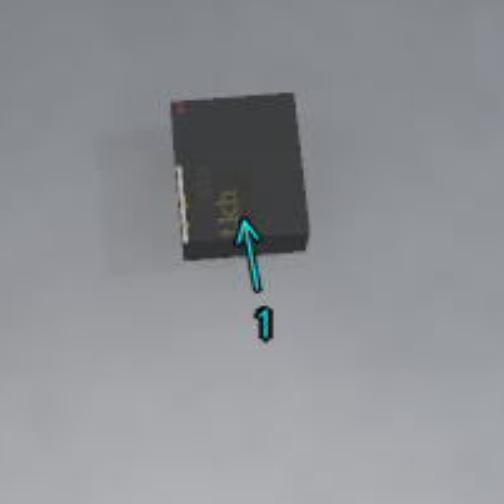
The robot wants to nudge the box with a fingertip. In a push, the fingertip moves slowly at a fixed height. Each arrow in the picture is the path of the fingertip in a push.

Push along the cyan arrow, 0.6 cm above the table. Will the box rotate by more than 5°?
No
